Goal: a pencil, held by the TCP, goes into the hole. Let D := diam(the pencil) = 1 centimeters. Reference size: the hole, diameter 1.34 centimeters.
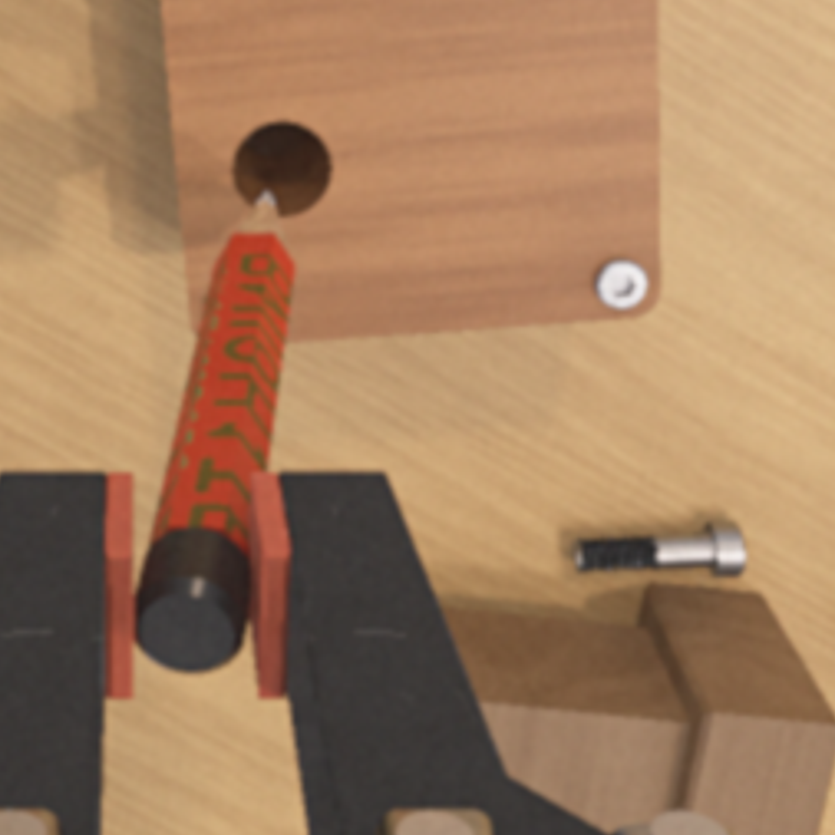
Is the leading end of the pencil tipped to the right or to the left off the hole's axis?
Right

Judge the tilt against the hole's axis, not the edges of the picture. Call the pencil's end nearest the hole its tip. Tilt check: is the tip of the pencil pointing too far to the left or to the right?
right

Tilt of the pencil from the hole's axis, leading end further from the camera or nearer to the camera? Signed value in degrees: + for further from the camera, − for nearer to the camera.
-6

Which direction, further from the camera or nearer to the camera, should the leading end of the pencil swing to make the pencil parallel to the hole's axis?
Further

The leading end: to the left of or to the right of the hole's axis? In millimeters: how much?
2.4 mm left

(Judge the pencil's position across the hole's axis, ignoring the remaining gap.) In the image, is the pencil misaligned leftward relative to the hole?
Yes

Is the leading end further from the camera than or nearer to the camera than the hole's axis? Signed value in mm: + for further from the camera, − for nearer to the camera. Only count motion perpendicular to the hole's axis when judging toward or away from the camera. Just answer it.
3.1

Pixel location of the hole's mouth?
(282, 169)

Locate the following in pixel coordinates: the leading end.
(267, 196)

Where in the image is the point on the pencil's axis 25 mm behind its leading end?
(252, 276)

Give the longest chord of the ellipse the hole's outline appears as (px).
101

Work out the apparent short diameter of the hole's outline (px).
96

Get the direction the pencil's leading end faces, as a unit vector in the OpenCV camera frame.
[0.14, -0.39, 0.91]

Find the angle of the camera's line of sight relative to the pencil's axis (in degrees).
23

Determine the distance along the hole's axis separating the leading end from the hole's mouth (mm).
1.1

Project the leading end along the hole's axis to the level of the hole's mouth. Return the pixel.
(267, 193)

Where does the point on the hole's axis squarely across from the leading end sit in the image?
(282, 171)

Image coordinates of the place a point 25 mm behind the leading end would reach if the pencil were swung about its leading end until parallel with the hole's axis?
(273, 255)

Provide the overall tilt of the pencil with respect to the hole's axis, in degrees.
9
